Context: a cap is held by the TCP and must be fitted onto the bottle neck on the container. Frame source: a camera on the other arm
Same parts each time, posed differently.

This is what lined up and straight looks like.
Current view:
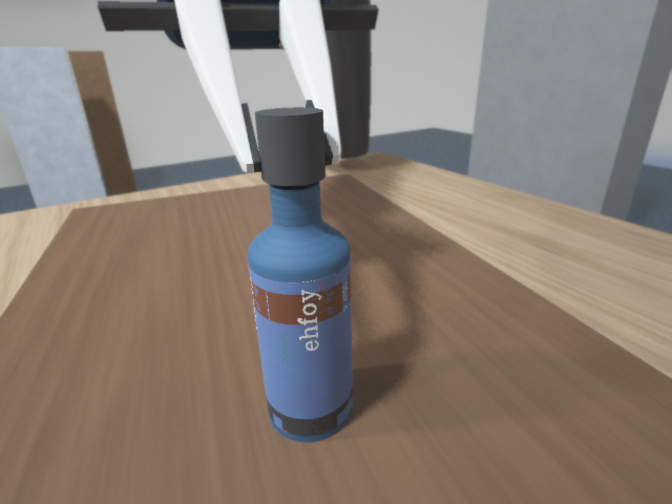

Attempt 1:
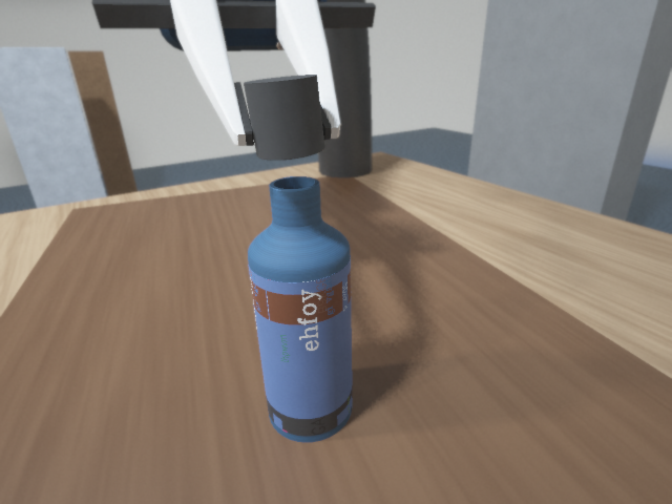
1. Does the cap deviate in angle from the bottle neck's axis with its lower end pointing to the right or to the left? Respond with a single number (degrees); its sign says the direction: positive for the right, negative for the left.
4

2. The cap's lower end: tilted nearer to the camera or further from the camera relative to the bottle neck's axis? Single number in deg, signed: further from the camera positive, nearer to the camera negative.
1
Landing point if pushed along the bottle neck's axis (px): (293, 187)

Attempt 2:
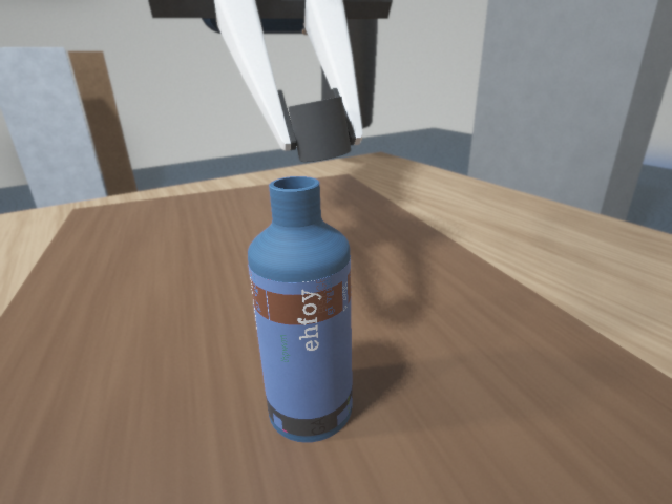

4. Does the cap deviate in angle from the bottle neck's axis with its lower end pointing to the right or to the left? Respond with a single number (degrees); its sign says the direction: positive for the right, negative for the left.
9

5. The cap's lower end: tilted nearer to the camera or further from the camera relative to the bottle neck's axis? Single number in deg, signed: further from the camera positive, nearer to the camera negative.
-5
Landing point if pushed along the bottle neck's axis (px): (325, 160)

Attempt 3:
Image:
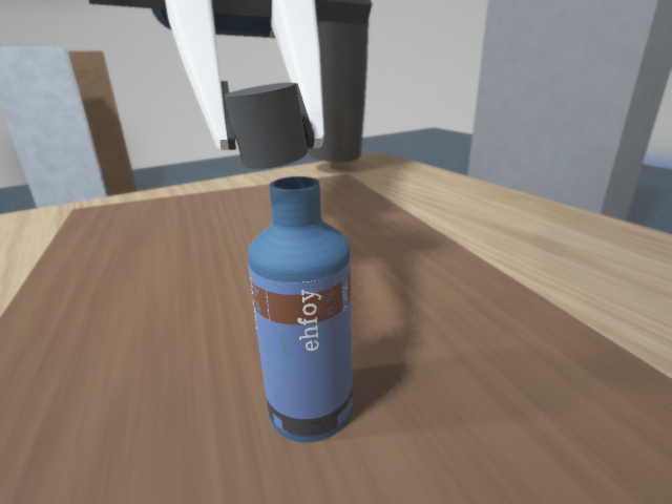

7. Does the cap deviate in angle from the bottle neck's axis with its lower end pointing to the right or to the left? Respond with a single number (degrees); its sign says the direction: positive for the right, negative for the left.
7

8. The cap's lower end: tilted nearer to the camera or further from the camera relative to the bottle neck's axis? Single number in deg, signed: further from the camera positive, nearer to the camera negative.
2
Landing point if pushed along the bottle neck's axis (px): (278, 184)

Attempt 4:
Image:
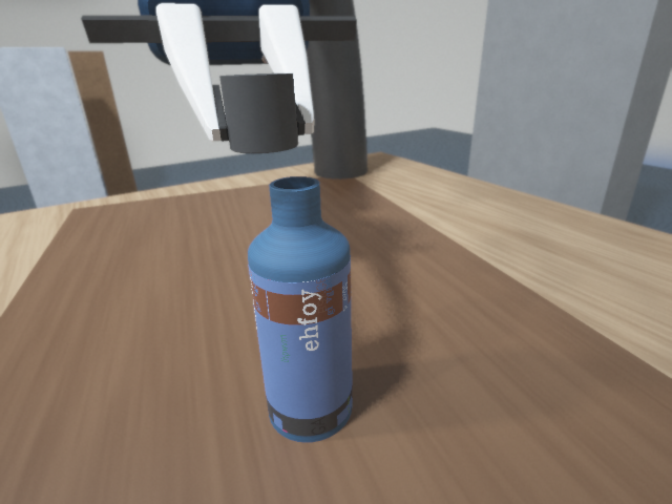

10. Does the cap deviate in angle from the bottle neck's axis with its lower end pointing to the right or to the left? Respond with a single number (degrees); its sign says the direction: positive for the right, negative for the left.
1

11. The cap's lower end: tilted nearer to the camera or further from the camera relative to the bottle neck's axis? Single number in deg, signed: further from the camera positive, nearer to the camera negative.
-1
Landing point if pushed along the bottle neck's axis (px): (268, 185)

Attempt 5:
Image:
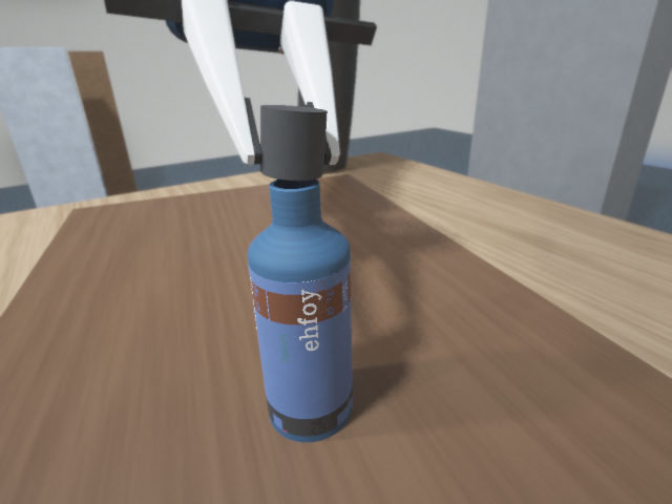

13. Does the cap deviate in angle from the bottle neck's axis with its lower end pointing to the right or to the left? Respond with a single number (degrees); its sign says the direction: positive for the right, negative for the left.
-6

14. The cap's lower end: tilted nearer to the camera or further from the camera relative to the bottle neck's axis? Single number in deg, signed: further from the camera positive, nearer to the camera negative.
-2
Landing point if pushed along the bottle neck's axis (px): (292, 180)

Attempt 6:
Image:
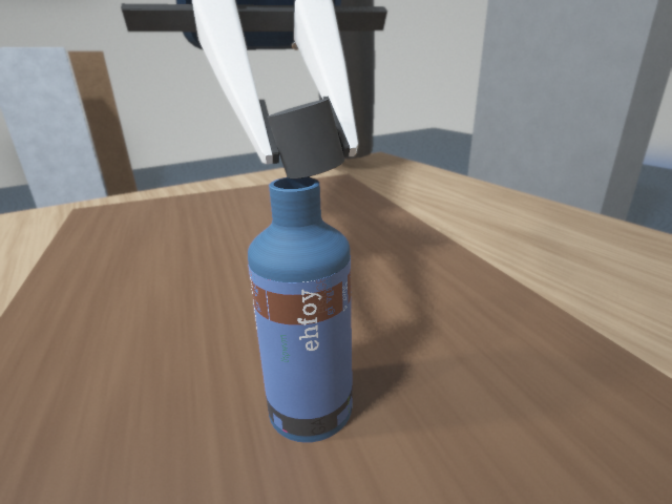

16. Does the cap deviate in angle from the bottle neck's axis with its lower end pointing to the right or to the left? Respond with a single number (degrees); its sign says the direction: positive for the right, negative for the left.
14

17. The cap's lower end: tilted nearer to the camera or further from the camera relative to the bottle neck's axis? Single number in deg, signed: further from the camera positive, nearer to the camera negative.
-3
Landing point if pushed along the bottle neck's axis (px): (316, 175)

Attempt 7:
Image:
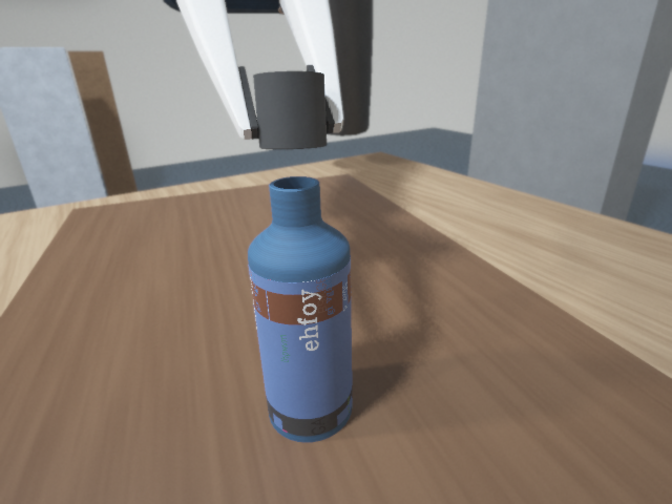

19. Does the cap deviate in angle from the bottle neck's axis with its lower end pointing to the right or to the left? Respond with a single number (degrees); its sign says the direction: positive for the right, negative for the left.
0

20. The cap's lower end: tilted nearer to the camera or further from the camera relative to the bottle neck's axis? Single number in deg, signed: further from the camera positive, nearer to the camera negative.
-8
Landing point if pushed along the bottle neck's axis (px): (296, 185)
